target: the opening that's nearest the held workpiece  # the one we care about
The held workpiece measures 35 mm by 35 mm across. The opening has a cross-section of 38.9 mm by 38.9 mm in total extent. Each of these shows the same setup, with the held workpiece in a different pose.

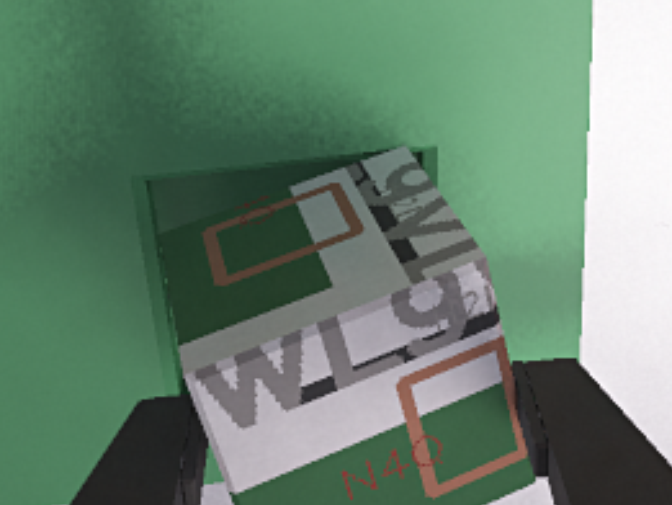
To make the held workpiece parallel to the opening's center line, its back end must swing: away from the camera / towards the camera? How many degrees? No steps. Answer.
3 degrees away
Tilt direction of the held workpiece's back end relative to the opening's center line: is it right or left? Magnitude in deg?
10 degrees right
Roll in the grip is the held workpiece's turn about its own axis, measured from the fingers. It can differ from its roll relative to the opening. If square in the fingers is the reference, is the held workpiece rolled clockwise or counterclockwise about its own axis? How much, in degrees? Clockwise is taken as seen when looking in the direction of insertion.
10 degrees counterclockwise
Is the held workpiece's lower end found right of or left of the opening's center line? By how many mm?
3 mm right
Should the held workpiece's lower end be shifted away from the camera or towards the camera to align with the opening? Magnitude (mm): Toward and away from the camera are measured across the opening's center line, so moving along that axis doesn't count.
2 mm away
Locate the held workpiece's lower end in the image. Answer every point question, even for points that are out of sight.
(315, 288)
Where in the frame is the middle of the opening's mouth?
(298, 286)

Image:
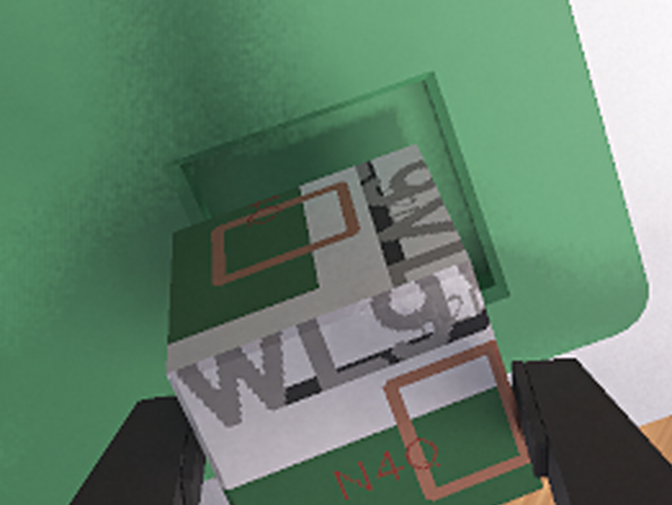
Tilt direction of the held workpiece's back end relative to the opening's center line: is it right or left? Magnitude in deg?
4 degrees right
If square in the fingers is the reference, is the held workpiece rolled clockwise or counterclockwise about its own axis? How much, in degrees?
14 degrees counterclockwise
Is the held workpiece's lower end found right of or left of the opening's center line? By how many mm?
2 mm left
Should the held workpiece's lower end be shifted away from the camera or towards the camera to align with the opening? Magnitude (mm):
1 mm towards
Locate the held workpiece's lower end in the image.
(335, 285)
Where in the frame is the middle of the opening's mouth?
(345, 233)

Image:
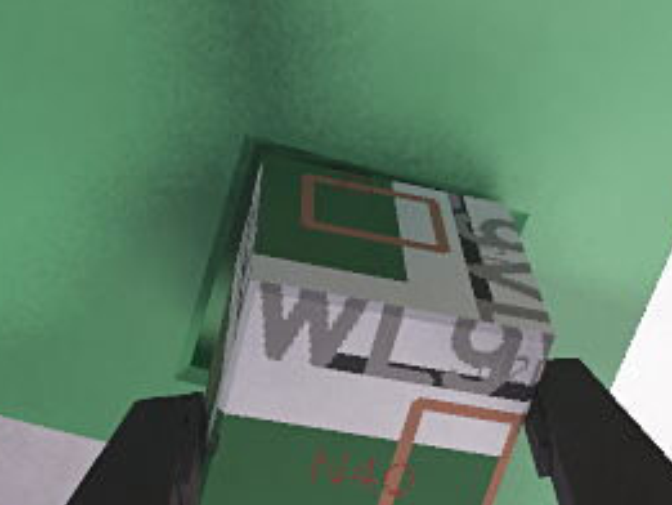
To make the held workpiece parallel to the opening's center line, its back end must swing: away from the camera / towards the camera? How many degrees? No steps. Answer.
1 degree towards
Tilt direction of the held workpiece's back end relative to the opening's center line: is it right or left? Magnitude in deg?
5 degrees right
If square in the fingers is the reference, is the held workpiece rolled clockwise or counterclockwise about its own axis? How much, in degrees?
18 degrees clockwise
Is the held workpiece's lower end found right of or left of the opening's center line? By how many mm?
1 mm right
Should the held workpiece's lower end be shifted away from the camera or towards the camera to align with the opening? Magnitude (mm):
5 mm away
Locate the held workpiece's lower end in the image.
(356, 283)
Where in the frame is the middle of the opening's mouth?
(347, 298)
